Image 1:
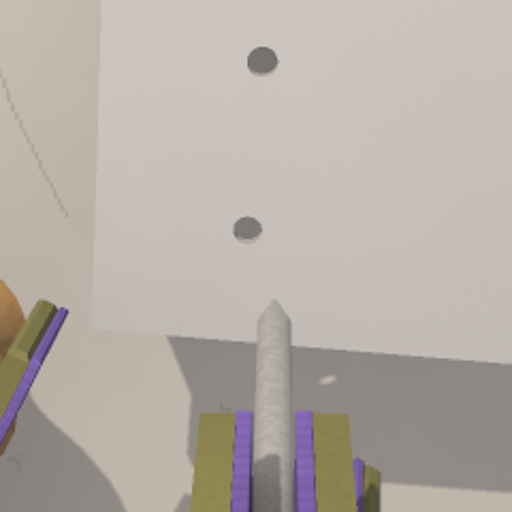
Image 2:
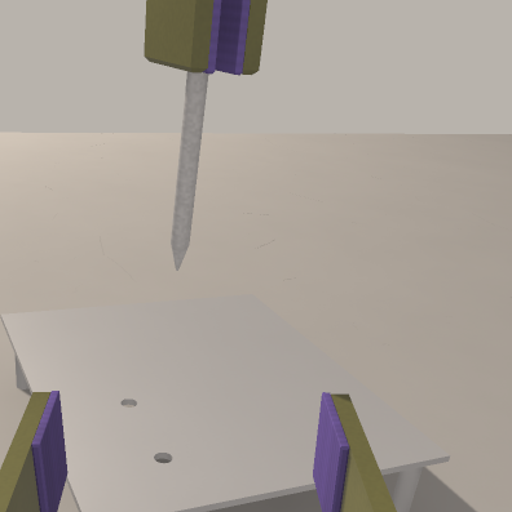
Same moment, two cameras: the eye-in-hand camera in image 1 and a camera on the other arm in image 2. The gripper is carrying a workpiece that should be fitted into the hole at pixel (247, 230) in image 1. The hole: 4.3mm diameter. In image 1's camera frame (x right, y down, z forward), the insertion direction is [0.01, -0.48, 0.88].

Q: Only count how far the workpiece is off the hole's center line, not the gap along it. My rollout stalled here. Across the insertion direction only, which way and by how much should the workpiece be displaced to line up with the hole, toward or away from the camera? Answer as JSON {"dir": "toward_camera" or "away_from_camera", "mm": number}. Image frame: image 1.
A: {"dir": "away_from_camera", "mm": 8.1}
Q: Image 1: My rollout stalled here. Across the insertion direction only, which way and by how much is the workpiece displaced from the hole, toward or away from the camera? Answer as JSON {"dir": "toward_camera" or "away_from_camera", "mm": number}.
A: {"dir": "toward_camera", "mm": 8.1}
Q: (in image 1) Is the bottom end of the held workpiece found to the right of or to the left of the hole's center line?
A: Right
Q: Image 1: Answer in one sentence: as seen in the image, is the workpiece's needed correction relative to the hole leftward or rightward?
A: Its needed correction is leftward.
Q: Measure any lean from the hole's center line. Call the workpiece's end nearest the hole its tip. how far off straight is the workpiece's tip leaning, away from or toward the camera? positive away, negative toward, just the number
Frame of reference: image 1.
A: -2.9°
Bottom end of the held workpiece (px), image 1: (274, 301)
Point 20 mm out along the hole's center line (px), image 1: (244, 285)
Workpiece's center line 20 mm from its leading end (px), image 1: (273, 388)
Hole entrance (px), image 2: (163, 457)
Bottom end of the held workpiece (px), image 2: (177, 270)
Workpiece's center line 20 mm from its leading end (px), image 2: (187, 174)
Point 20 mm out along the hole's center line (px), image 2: (169, 382)
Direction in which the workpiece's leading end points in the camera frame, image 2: [-0.10, 0.84, 0.53]
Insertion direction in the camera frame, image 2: [-0.08, 0.87, 0.49]
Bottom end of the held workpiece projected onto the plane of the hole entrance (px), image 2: (164, 436)
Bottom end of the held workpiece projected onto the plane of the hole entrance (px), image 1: (275, 179)
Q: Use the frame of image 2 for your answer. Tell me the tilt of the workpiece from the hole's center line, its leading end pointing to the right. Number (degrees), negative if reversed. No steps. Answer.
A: -1.4
